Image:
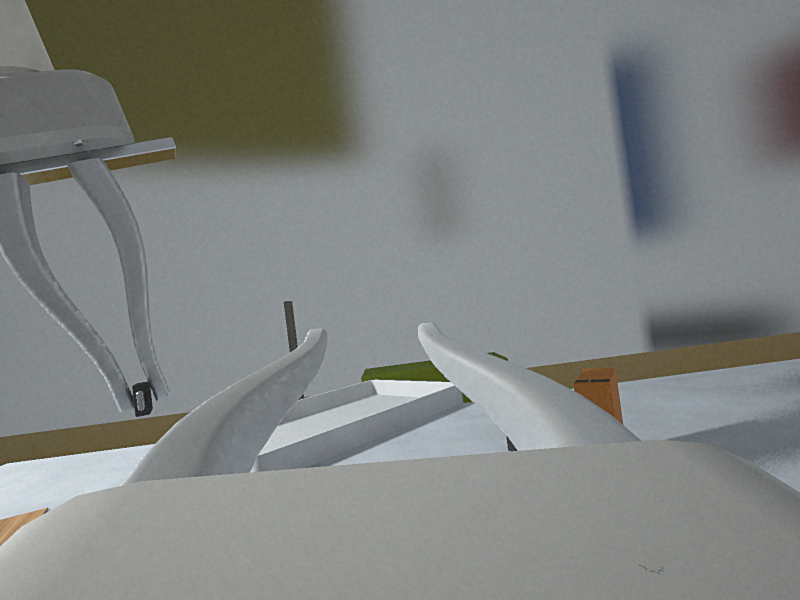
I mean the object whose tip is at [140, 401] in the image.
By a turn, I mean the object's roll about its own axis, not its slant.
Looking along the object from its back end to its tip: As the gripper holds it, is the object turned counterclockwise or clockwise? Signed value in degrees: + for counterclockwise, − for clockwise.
14.5
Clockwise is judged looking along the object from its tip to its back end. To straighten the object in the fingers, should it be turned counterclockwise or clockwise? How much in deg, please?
counterclockwise, 14.5°
